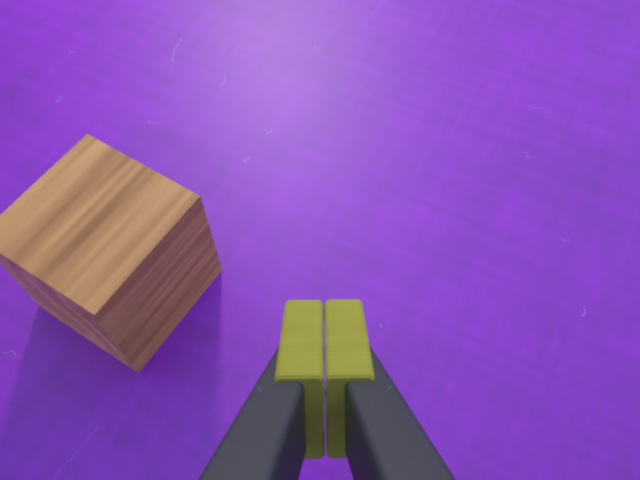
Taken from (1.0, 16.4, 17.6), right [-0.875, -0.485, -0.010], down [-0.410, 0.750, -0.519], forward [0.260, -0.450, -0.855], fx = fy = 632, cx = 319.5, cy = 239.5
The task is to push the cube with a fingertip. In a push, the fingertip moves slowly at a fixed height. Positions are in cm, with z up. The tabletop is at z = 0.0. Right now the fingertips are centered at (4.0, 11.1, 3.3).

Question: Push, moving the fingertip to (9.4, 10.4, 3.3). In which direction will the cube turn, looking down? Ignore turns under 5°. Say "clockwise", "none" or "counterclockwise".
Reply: counterclockwise

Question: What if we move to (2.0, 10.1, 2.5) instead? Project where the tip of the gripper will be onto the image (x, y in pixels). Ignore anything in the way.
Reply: (411, 345)

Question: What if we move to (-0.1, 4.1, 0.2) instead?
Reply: (542, 249)

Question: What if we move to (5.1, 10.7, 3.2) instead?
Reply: (292, 301)

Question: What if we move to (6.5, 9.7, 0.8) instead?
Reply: (272, 289)
